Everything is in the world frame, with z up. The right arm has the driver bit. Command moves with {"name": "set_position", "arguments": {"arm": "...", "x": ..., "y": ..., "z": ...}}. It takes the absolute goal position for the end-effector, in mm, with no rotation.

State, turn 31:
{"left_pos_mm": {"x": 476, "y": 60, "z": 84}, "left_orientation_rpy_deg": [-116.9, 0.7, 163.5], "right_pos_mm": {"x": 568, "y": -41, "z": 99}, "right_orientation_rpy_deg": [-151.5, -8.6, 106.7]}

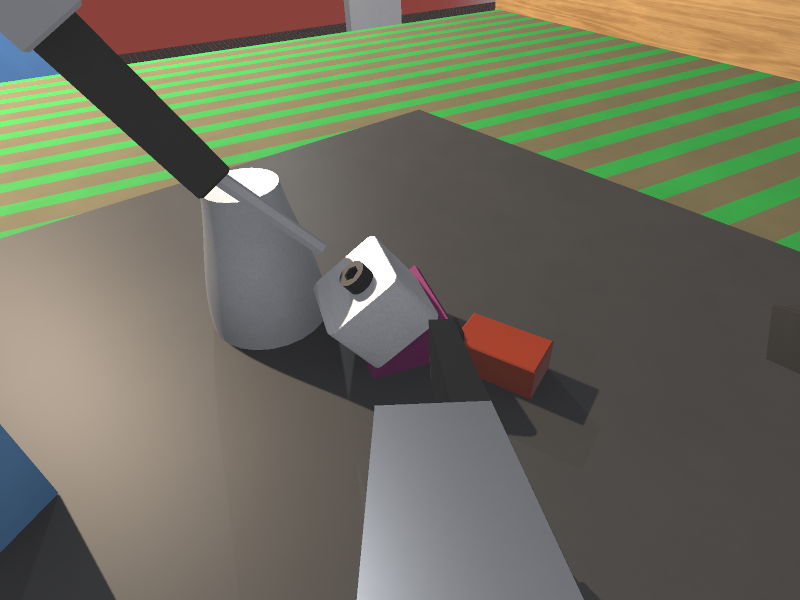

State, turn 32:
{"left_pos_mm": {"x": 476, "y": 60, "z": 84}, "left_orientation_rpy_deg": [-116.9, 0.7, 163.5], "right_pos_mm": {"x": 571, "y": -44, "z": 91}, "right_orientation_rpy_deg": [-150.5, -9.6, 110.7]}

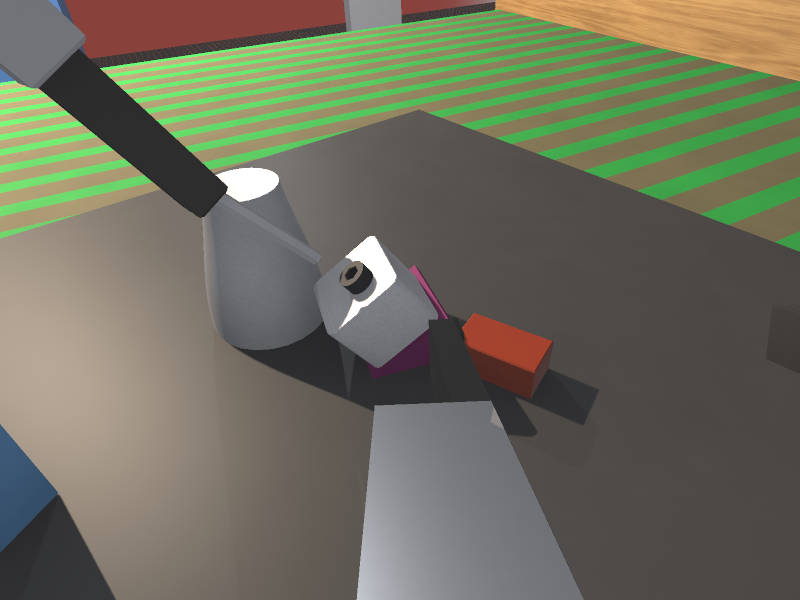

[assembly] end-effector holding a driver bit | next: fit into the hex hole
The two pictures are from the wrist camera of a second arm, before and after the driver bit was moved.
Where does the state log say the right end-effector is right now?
{"x": 571, "y": -44, "z": 91}
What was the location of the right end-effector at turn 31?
{"x": 568, "y": -41, "z": 99}
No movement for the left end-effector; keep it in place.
{"name": "set_position", "arguments": {"arm": "left", "x": 476, "y": 60, "z": 84}}
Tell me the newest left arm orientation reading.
[-116.9, 0.7, 163.5]
